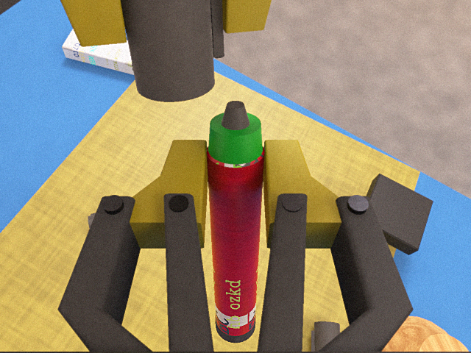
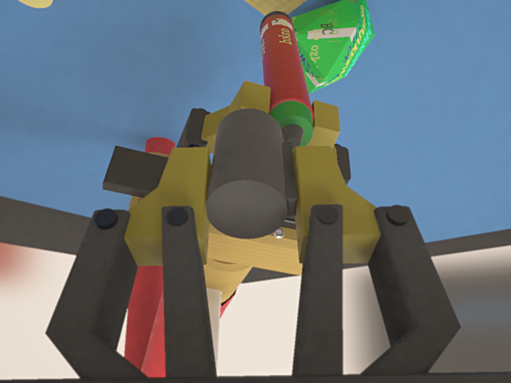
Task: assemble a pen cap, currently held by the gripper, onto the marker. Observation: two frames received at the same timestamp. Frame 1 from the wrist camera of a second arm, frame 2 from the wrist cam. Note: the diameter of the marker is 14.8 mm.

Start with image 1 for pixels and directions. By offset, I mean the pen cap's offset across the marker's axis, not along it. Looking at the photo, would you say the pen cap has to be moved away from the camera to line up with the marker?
No
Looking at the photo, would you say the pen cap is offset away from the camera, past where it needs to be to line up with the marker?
Yes
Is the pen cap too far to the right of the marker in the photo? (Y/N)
N
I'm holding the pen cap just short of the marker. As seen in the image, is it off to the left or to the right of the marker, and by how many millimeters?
To the left, 14.5 mm
